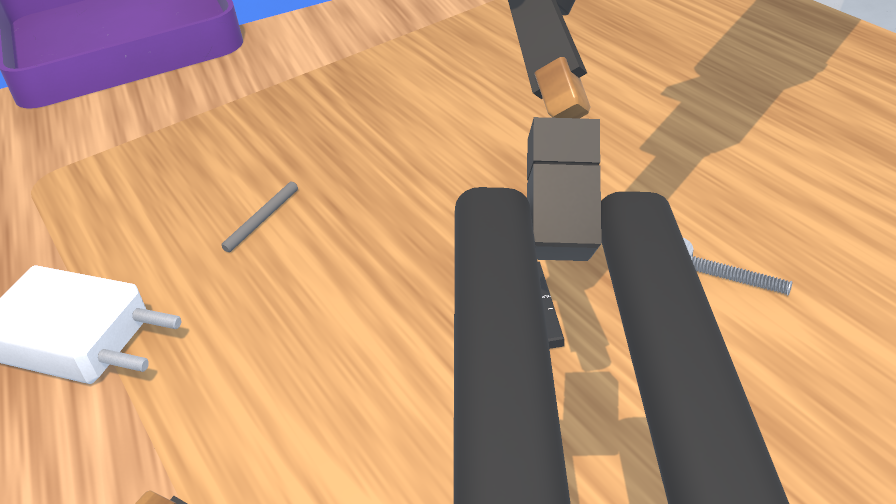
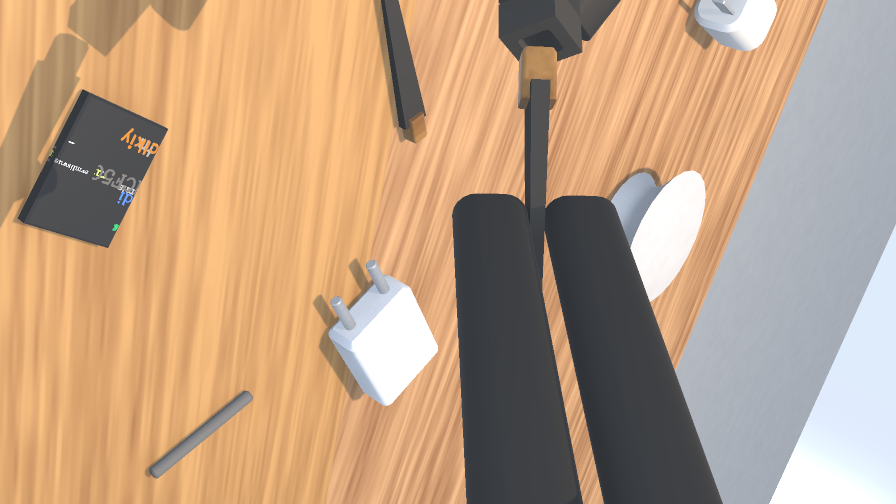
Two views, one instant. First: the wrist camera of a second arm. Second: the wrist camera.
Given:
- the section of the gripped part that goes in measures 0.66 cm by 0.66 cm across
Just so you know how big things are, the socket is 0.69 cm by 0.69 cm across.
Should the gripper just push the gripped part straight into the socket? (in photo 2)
Not yet. Swing the gripped part's rear end 3° right and 18° towards the camera, pivoting on its tip. Turn it 35° counterclockwise, as seen from its rear end. Move the gripped part 0.6 mm right and 1.5 mm away from the camera. Then guide it straight in.
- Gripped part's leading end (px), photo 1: (571, 115)
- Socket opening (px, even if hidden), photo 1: (562, 129)
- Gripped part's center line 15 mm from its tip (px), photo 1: (548, 50)
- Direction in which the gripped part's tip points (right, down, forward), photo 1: [0.24, 0.89, -0.40]
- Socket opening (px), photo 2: (540, 45)
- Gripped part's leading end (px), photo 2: (537, 52)
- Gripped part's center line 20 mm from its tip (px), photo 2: (536, 153)
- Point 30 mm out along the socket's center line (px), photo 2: (545, 176)
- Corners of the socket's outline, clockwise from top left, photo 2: (516, 40), (549, 28), (564, 49), (533, 60)
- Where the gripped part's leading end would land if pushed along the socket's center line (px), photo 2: (537, 40)
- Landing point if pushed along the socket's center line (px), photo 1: (571, 129)
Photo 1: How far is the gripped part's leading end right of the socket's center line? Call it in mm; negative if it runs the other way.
1.6
